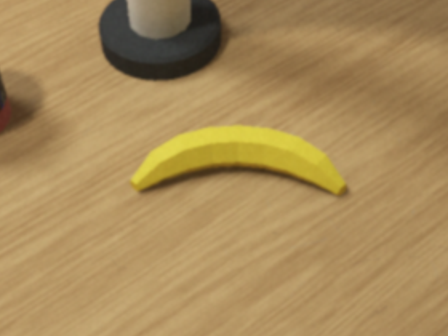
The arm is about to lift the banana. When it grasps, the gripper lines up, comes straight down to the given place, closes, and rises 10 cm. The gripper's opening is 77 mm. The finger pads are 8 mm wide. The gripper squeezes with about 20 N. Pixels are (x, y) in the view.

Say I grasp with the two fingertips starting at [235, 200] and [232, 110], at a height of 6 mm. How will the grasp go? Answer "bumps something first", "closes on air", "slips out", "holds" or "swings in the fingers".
holds
